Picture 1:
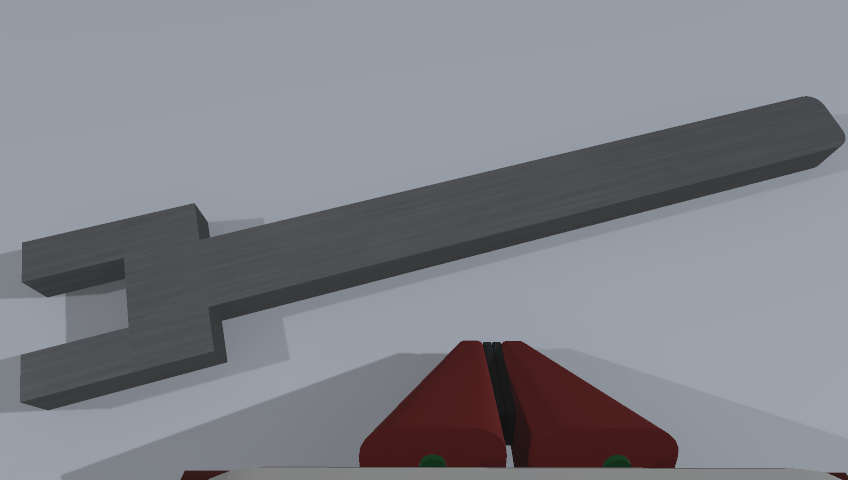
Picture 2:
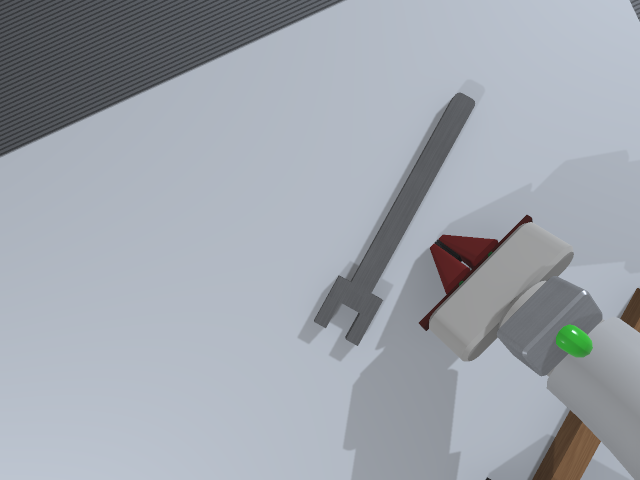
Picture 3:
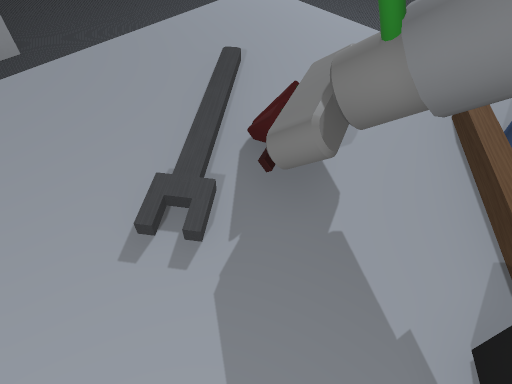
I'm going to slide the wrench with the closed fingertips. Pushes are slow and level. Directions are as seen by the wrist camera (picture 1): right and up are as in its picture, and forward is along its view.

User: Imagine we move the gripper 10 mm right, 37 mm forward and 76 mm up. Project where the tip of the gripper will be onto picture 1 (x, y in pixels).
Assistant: (507, 106)

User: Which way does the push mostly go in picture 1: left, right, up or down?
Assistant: up

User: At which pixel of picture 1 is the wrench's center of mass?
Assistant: (429, 226)

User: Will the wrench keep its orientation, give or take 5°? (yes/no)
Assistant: no

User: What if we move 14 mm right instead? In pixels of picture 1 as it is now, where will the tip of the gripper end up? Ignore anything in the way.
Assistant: (544, 356)

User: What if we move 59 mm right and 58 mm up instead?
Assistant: (707, 142)
